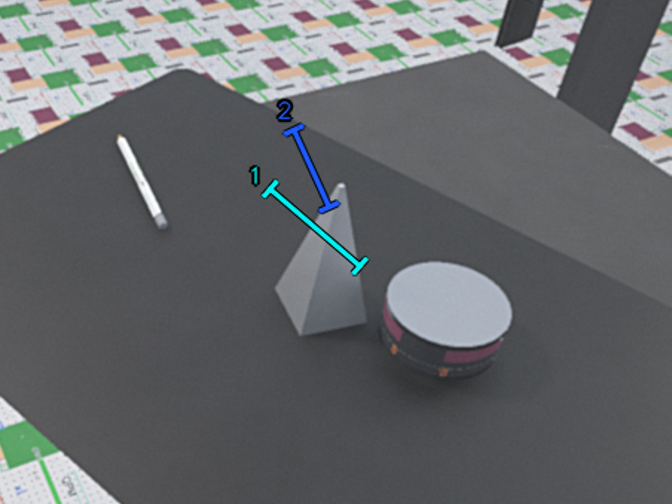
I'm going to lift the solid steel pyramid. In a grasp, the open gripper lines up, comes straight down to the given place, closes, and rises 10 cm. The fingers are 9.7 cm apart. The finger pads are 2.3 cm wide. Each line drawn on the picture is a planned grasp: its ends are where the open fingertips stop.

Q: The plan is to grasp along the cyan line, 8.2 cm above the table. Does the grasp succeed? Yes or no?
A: No
